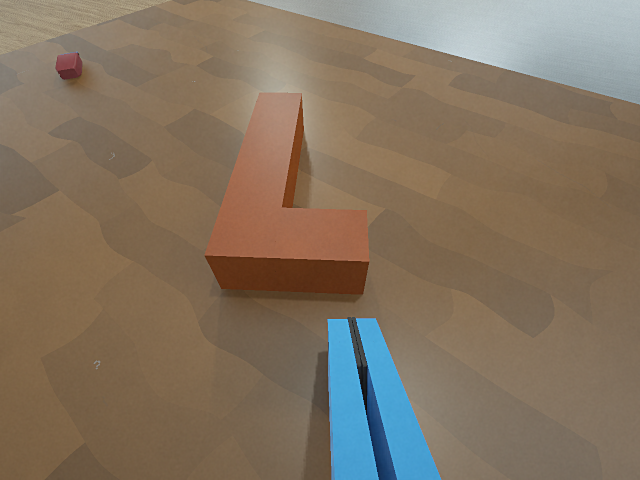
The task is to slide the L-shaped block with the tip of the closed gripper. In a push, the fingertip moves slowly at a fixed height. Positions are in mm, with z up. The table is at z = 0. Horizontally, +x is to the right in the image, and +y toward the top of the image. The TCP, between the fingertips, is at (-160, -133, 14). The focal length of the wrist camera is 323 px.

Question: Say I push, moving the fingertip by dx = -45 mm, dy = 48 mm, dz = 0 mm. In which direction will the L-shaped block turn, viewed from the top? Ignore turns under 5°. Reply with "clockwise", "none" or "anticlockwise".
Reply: clockwise

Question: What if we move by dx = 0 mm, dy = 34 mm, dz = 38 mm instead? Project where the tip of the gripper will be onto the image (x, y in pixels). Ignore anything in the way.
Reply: (352, 205)

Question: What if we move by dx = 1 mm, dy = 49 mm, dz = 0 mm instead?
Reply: (347, 239)

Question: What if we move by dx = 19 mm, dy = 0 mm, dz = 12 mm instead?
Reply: (410, 332)
